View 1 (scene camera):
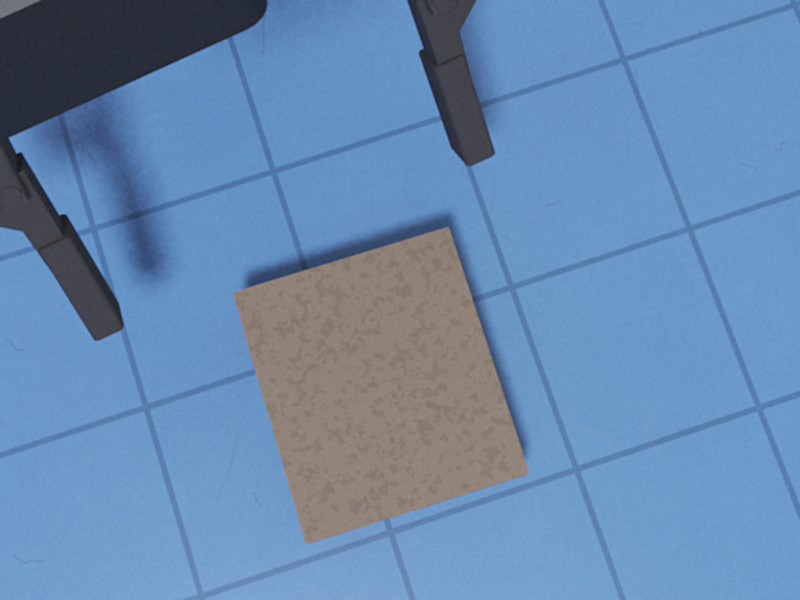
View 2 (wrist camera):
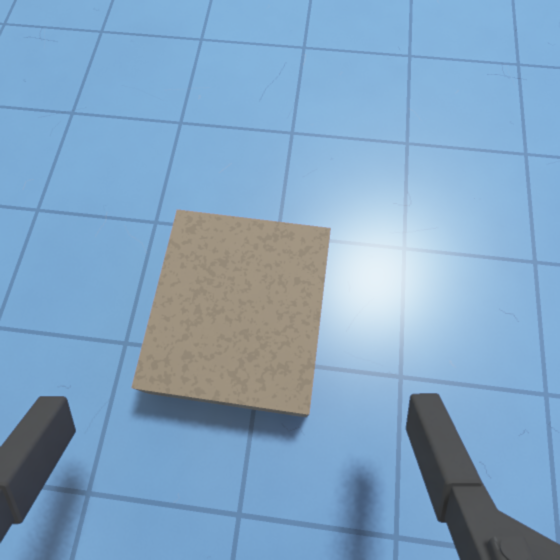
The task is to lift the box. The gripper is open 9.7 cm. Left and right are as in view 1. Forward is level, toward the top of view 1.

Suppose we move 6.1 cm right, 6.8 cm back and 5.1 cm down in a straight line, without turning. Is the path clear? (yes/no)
no
